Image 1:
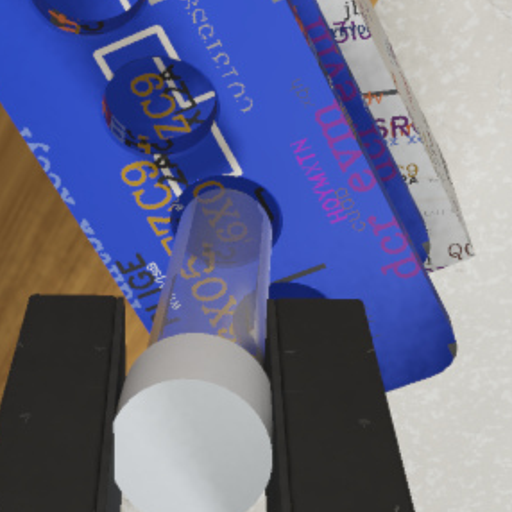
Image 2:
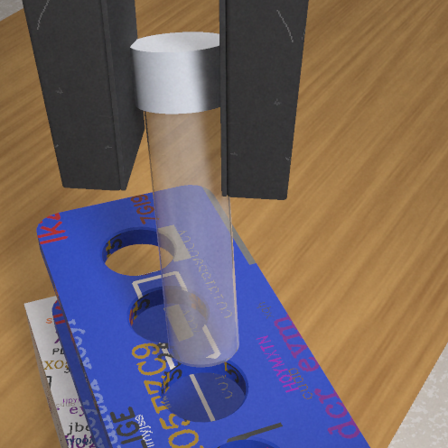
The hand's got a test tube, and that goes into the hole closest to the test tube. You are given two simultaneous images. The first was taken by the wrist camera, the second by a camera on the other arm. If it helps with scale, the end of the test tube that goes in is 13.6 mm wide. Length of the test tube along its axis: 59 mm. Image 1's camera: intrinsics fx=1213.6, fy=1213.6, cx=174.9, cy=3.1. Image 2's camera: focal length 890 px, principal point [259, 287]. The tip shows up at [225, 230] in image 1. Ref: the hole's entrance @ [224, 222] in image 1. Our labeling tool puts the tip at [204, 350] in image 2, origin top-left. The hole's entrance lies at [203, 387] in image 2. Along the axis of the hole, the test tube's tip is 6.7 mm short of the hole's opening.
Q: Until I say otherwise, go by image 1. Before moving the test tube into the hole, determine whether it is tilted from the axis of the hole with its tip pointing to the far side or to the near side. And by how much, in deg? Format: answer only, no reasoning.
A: Far side, 15 deg

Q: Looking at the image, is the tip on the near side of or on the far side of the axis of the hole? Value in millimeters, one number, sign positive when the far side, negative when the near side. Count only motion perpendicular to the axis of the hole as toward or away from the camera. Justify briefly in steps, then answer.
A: Image 1: tip at [225, 230], hole at [224, 222]
Image 2: tip at [204, 350], hole at [203, 387]
Let g be the gap along the axis, d the offset away from image 1's camera, and s the offset to the right in image 1
s ≈ 0.1 mm
In image 1 it looks 1.2 mm out along the axis: 0.6 g + 0.8 d = 1.2
In image 2 it looks 7.0 mm out along the axis: 0.66 g - 0.75 d - 0.08 s = 7.0
Solving: g = 6.7 mm, d = -3.5 mm
Final answer: -3.5

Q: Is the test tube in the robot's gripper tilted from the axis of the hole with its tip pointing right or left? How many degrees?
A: Right, 4 deg

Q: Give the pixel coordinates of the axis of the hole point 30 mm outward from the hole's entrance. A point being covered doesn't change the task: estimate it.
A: [228, 362]

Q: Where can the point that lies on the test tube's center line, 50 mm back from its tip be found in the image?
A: [197, 408]

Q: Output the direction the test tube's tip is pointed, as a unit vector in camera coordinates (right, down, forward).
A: [0.10, -0.19, 0.98]

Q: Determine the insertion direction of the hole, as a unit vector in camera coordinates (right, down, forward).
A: [0.02, -0.45, 0.89]

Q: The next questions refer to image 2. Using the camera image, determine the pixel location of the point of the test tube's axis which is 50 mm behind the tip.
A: [183, 95]

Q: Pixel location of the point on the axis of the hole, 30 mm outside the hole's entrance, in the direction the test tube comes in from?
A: [199, 272]

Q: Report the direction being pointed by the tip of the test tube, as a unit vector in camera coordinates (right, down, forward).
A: [0.04, 0.89, 0.45]

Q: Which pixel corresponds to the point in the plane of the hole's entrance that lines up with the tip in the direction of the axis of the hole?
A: [205, 373]

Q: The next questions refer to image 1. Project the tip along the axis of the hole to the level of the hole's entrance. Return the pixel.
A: [224, 203]

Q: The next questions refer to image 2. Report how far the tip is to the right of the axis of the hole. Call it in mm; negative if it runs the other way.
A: 0.4
